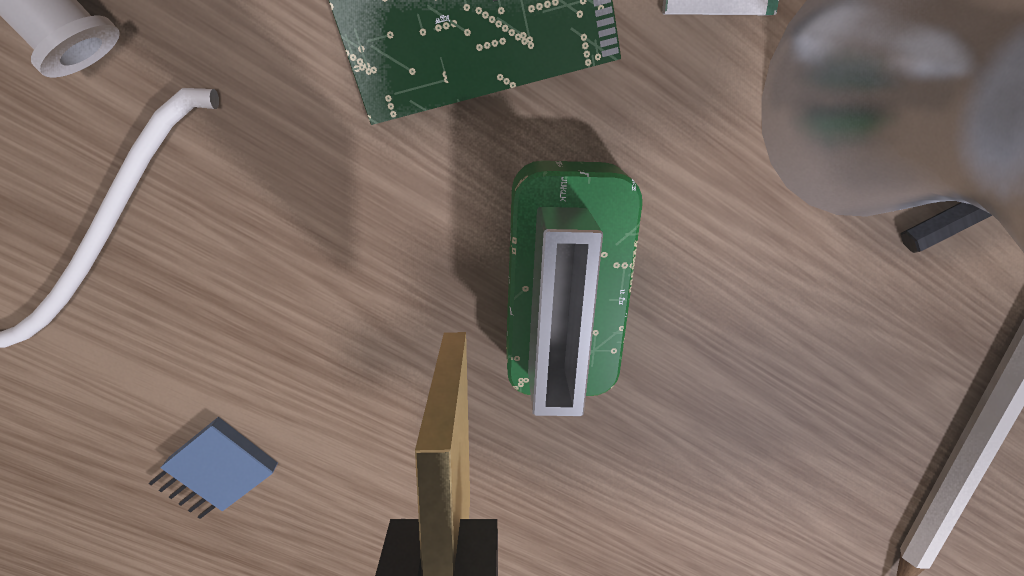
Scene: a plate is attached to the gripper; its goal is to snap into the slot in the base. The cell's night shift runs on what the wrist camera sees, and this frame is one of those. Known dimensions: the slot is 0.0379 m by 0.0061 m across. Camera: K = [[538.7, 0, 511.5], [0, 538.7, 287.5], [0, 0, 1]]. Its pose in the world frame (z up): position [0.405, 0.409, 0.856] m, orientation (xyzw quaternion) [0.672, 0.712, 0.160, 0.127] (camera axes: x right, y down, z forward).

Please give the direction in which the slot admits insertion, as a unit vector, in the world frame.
[0.00, 0.00, -1.00]
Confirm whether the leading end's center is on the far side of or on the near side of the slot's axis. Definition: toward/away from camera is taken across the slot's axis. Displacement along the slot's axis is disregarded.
Far side
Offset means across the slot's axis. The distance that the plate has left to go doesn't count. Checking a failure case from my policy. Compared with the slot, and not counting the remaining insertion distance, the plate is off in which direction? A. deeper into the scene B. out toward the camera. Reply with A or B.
A
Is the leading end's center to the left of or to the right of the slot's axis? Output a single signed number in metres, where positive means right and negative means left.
-0.023
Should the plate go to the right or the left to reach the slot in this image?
The right
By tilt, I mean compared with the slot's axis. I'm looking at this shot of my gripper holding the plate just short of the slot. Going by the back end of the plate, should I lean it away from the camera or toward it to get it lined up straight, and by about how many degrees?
Away from the camera, 8°
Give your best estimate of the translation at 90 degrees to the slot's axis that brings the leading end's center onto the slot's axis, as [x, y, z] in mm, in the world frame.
[-13.8, 21.1, 0.0]
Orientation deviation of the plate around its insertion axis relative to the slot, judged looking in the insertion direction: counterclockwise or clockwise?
counterclockwise
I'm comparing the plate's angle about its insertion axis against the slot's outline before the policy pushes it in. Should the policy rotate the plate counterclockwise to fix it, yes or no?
No.
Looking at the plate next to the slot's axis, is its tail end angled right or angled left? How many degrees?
Right, 1°
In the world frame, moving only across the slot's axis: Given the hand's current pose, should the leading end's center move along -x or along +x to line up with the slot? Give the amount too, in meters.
-x, 0.014 m
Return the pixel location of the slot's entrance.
(565, 331)
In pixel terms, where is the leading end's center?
(457, 419)
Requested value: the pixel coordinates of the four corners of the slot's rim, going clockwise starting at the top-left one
(557, 243), (588, 244), (572, 407), (545, 407)
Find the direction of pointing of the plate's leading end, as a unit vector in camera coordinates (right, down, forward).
[-0.04, -0.27, 0.96]
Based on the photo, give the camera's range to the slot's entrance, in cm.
11.2 cm
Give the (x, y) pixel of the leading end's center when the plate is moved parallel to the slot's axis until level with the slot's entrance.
(460, 383)
